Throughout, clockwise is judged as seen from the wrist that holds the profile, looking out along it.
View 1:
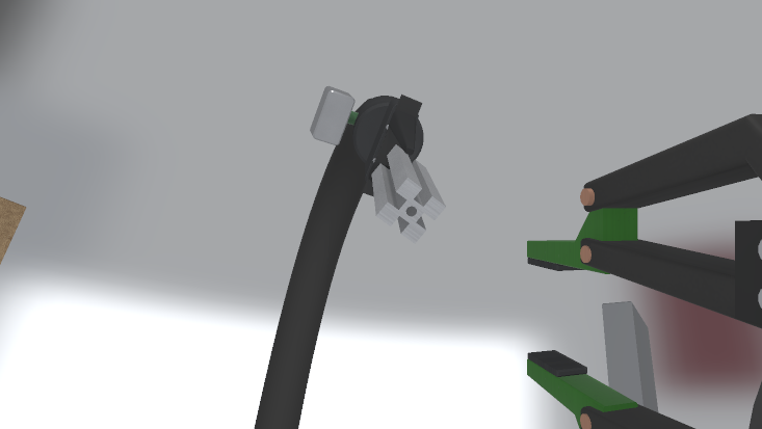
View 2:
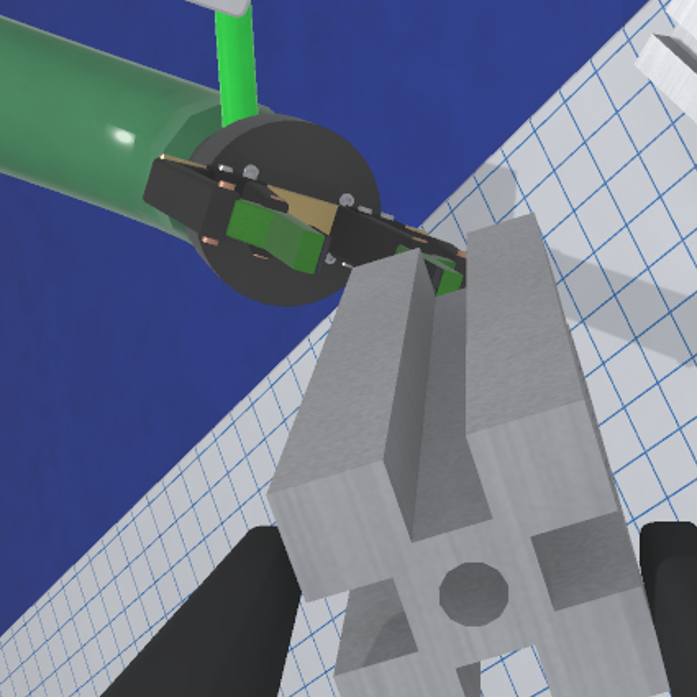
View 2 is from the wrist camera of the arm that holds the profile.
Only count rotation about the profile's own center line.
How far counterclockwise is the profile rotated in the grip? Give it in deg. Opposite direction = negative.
17
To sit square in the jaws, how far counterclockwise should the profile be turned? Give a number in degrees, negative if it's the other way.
-17
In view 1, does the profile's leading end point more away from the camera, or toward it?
toward
